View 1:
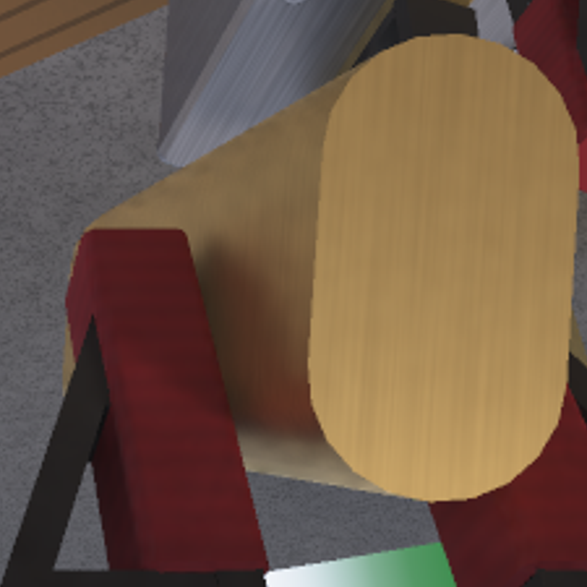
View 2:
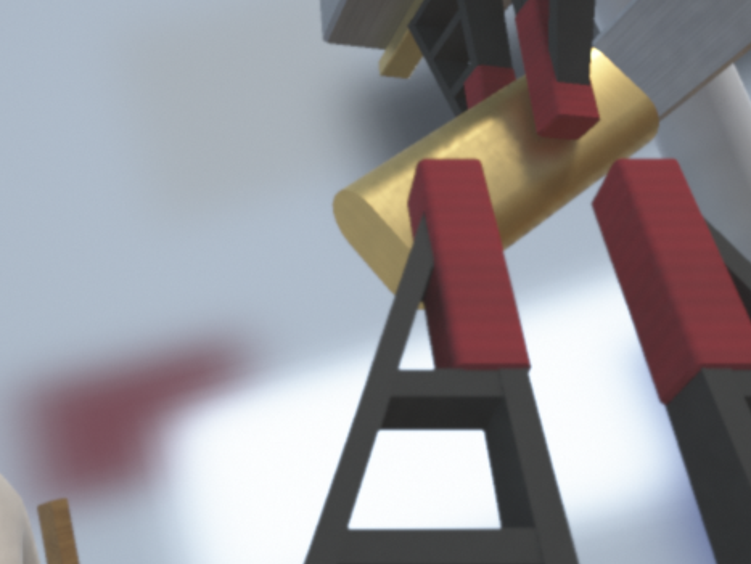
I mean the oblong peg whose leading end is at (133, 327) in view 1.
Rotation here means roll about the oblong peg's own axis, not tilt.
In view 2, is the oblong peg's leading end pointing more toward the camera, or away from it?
toward
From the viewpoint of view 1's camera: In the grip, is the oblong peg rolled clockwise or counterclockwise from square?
clockwise
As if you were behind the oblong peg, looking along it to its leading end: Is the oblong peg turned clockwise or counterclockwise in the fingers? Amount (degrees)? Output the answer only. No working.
clockwise, 4°
